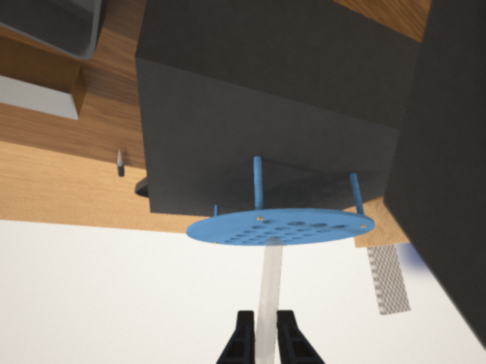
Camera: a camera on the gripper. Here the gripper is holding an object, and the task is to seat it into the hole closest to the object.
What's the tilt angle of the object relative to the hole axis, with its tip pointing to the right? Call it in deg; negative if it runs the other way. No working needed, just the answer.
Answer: 9
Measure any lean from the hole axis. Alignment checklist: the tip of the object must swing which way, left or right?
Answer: left
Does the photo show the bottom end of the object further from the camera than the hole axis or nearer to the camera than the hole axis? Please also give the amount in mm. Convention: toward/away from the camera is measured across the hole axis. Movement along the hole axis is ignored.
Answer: Unclear from this view: probably between 7.0 mm nearer and 7.0 mm further. A closer look or another angle would help.
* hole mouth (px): (271, 221)
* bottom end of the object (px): (274, 236)
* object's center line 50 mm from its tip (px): (267, 320)
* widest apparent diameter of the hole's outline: 19 px
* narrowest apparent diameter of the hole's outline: 4 px
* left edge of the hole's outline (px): (262, 222)
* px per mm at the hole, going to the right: 1.5
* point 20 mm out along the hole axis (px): (273, 252)
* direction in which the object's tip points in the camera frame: [0.14, -0.93, 0.35]
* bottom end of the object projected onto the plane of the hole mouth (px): (273, 222)
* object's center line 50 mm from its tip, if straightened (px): (280, 321)
